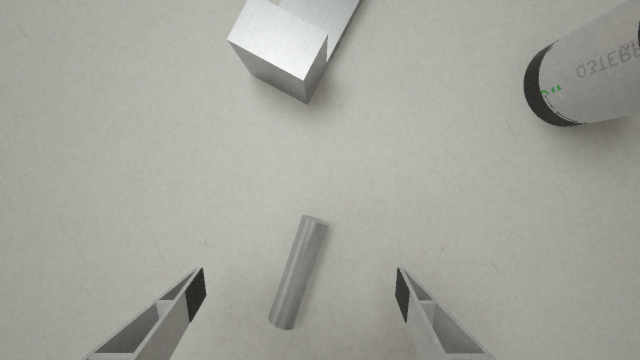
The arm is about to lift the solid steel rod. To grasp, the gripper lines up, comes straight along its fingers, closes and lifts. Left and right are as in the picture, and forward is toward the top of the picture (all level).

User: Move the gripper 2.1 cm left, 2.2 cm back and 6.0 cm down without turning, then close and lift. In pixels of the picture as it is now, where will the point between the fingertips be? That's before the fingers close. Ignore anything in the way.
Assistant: (277, 280)

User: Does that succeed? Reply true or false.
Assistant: true
